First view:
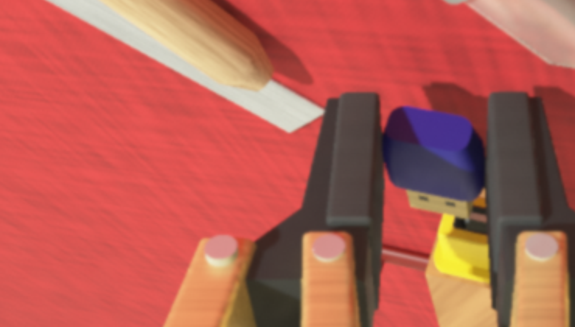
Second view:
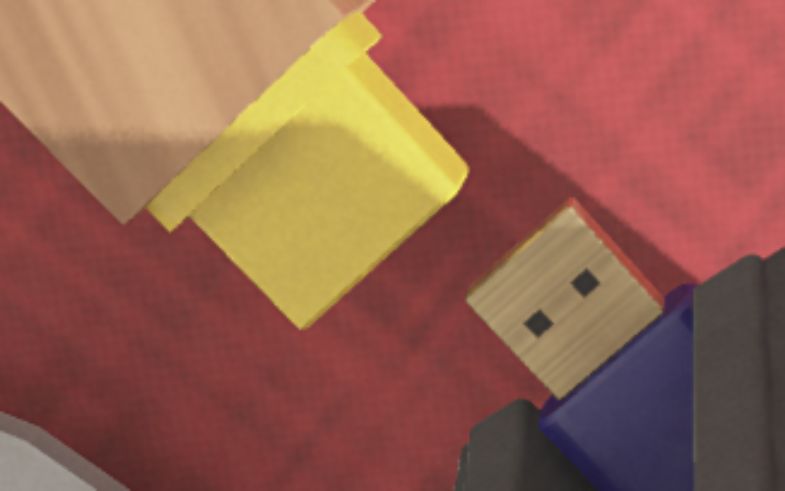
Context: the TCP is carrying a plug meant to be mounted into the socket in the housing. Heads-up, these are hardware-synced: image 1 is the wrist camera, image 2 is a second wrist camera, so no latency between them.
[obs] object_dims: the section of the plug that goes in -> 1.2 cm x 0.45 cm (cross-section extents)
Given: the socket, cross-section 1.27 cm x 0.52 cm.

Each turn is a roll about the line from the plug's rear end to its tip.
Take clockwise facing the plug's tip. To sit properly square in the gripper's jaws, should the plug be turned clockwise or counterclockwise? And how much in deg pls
Clockwise, 15°

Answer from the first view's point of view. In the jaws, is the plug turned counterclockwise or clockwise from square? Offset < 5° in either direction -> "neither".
Clockwise
